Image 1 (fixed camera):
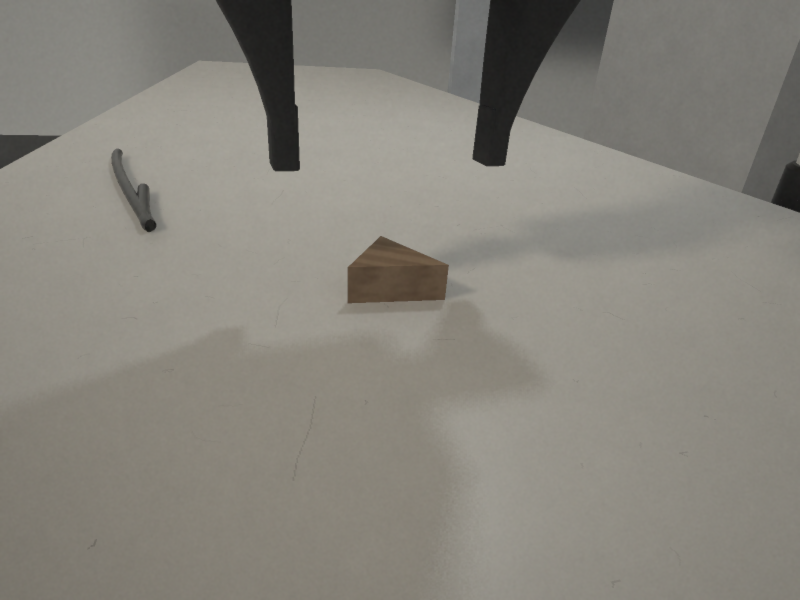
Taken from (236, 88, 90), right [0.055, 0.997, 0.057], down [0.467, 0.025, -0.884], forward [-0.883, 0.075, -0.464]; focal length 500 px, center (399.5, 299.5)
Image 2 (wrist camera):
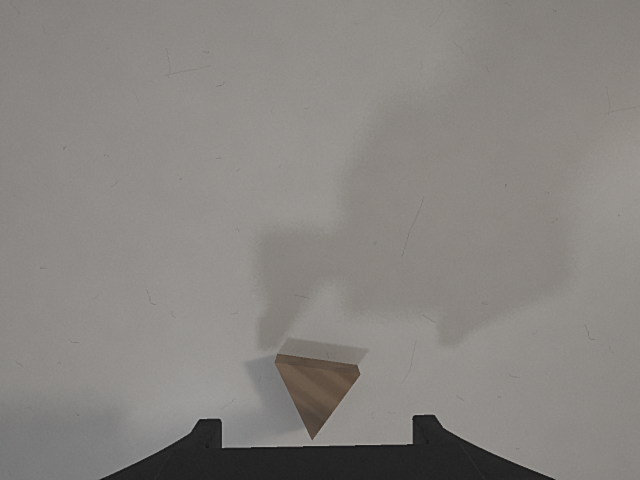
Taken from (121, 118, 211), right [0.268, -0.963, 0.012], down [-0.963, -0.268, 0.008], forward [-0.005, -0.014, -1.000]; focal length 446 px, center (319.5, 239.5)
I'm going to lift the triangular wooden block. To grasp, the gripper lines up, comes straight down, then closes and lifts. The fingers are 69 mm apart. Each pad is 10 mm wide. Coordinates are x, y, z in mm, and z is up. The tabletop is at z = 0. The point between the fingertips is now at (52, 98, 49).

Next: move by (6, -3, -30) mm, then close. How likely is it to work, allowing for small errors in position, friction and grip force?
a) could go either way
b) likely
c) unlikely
c

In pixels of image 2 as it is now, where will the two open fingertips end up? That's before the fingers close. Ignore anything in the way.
(248, 392) and (408, 389)

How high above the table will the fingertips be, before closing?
19 mm

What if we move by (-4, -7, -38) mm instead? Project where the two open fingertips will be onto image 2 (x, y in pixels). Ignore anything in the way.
(253, 410) and (406, 407)
